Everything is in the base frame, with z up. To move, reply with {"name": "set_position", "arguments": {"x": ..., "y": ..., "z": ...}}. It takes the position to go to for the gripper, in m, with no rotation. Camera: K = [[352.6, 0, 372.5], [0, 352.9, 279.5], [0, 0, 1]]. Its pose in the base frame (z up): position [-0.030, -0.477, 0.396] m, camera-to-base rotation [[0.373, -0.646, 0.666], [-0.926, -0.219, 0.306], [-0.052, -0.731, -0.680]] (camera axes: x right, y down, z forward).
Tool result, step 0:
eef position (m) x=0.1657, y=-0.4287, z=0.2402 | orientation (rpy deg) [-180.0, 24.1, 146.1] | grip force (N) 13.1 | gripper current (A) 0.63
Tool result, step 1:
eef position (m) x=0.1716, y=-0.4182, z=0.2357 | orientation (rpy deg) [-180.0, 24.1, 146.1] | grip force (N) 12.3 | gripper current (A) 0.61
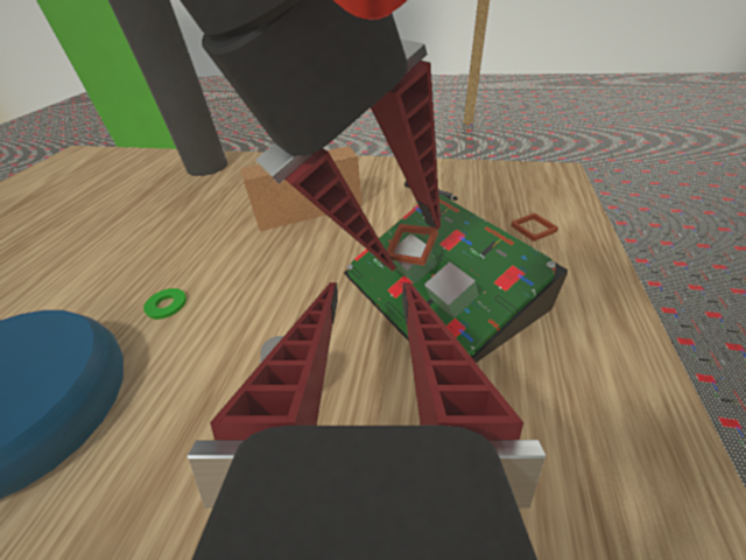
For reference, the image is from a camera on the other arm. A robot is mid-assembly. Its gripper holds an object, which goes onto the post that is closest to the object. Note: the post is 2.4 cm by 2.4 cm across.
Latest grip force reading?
12.3 N
